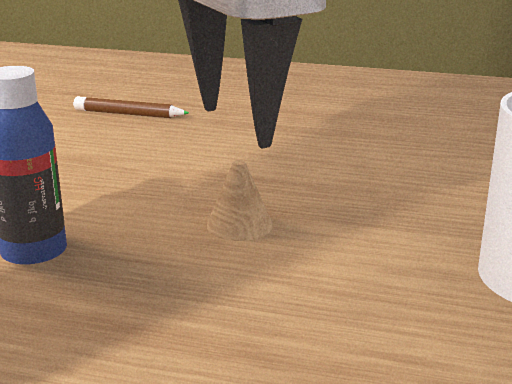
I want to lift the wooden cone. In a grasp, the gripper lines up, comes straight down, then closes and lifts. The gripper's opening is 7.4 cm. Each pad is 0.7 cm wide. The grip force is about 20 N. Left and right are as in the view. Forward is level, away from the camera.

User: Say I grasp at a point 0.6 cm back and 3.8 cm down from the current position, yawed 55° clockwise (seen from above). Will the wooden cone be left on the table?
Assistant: No
